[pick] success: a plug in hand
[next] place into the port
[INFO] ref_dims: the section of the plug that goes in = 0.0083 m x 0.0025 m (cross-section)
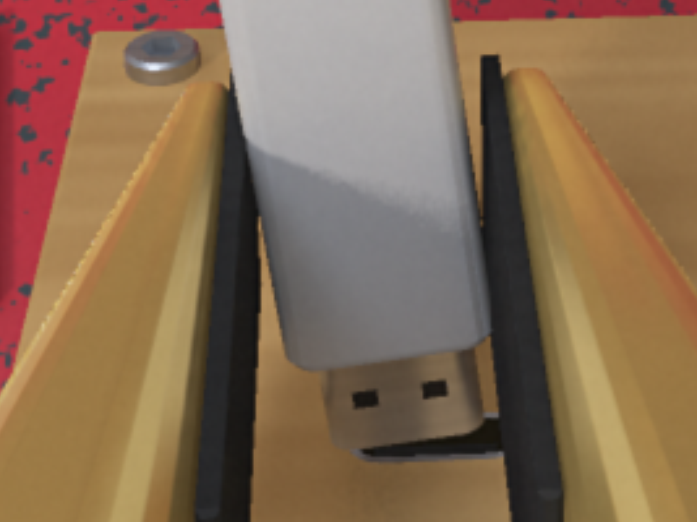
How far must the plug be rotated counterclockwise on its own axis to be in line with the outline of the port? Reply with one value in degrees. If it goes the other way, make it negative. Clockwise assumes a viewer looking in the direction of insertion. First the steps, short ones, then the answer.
Across its tip, its midline runs from (331, 441) to (484, 419)
Matched to the port, that would run from (331, 440) to (484, 420)
So it's rolled about 2° counterclockwise
So: -2
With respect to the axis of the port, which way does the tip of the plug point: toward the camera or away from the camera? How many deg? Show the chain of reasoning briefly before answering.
If it were straight, the plug would be seen about 51° from end-on
It's seen about 52° from end-on
Its back end leans 52 - 51 = 1° away from the camera, so its tip points toward the camera
So: toward, 1 deg
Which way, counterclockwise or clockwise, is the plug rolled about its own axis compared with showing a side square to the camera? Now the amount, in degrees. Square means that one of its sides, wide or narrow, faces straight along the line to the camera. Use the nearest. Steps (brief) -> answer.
Across its tip, its midline runs from (331, 441) to (484, 419)
Square to the camera, that would run from (331, 445) to (483, 415)
So it's rolled about 4° clockwise
So: clockwise, 4 deg
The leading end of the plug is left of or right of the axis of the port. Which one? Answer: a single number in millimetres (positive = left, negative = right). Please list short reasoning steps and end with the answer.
Tip at (407, 430), port at (435, 437)
Gap along the axis ≈ 1.4 mm
Pushed straight in, it lands at (408, 452)
Its miss has a component of 27.3 px left
Scale that way ≈ 18.66 px/mm
Offset = 27.3 / 18.66 = 1.5 mm
So: 1.5
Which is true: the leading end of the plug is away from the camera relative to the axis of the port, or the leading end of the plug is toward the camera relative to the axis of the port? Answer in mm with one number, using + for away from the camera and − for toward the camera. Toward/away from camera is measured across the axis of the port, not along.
-1.1
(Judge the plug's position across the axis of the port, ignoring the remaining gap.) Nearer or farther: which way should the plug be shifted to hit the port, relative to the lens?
Farther
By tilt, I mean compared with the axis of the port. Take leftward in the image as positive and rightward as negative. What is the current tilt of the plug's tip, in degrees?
-6°
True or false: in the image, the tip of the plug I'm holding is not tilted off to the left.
True
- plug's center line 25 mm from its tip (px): (340, 18)
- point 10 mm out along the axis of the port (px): (432, 283)
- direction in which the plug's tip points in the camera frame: [0.11, 0.92, 0.37]
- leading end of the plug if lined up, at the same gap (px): (434, 416)
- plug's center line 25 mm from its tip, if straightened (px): (396, 19)
